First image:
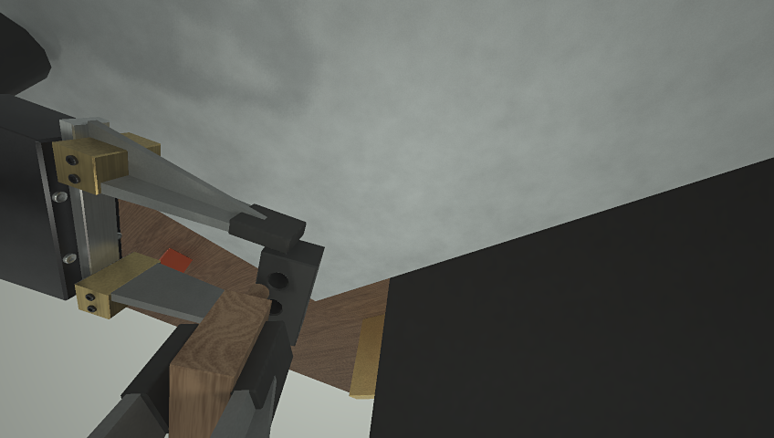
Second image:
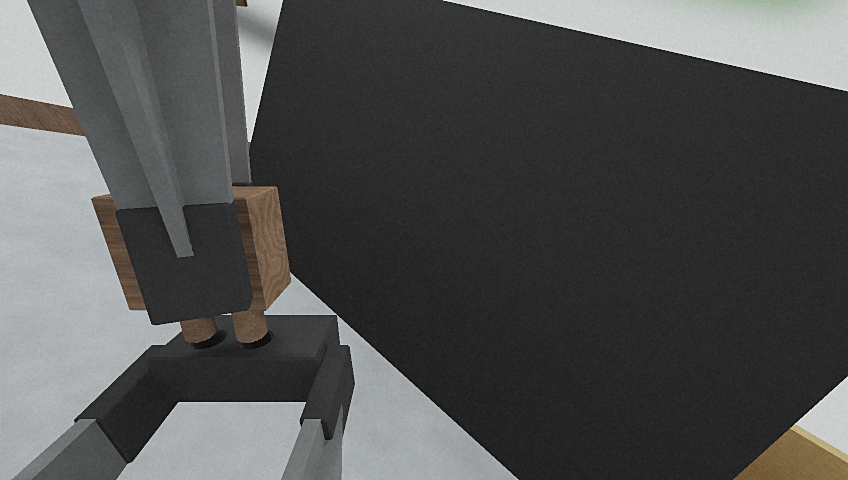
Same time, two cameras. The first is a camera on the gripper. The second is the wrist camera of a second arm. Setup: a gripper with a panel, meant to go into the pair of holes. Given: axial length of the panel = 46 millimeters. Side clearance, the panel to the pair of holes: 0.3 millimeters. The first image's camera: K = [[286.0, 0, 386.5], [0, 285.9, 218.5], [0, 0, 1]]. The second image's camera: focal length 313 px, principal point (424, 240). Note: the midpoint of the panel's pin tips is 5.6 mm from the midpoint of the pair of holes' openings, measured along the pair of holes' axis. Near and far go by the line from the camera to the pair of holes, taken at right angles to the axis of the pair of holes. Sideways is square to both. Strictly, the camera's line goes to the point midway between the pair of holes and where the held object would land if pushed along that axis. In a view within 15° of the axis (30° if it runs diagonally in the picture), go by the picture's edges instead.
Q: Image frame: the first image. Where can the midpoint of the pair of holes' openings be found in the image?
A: (274, 294)
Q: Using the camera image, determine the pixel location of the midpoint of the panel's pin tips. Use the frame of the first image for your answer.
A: (257, 304)
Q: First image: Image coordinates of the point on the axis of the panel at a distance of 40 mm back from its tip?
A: (209, 391)
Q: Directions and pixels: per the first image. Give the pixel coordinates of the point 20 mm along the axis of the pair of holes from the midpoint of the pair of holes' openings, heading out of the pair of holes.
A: (257, 328)
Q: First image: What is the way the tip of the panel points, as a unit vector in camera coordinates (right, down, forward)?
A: [-0.02, -0.44, 0.90]
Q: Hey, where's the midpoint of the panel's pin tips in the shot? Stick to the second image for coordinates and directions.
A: (227, 335)
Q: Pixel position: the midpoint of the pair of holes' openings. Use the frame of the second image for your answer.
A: (233, 339)
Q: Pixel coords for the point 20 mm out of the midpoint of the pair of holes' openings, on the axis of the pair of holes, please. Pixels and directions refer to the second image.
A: (220, 287)
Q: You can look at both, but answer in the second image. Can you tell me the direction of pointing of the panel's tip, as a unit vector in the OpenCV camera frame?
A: [0.00, 0.94, 0.33]
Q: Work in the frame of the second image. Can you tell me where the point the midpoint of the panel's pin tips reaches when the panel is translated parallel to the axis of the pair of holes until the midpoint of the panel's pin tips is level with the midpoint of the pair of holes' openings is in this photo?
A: (230, 349)
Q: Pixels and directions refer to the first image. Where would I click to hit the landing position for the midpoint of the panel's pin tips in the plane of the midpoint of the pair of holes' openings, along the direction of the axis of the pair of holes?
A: (262, 295)
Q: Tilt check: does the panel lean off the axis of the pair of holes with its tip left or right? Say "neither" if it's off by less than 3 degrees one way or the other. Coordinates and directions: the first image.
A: neither
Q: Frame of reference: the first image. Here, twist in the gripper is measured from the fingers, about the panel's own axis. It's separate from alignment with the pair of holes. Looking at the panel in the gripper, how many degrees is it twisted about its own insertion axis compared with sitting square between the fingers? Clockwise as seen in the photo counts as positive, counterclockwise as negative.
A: 21°
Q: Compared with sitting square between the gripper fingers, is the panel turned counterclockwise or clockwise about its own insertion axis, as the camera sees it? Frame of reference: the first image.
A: Clockwise
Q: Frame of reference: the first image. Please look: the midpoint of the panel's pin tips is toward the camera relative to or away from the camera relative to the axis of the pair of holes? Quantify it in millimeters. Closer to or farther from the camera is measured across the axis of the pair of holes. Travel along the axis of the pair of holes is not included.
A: Away, 3.5 mm
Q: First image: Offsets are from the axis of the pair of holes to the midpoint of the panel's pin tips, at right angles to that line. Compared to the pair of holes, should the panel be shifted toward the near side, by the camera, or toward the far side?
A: Toward the near side, 3.5 mm.
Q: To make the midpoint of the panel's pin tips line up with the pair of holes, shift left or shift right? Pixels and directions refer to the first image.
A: Right
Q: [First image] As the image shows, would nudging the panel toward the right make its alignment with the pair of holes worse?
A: No
